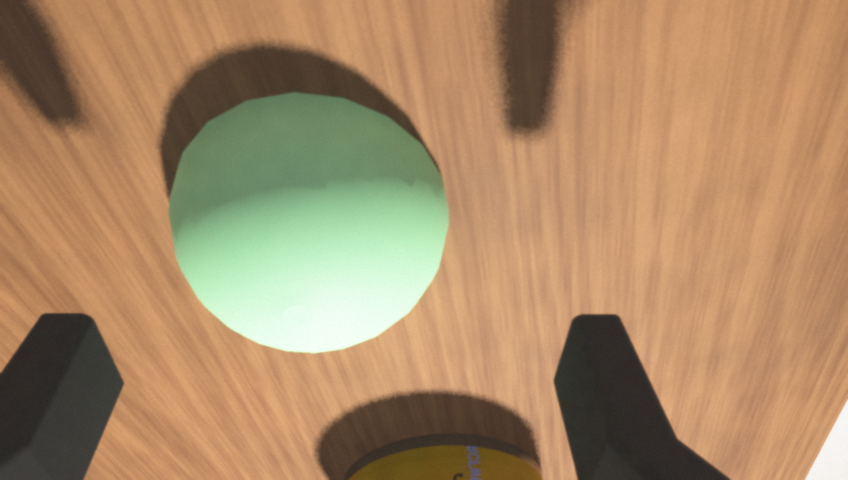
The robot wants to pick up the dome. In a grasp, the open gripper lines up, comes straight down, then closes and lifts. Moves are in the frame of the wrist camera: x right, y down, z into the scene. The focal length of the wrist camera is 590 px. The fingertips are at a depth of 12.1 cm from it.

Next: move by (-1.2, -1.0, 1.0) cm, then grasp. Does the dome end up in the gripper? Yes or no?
No

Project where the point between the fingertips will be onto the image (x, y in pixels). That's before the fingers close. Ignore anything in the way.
(292, 298)

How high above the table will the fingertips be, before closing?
2.9 cm
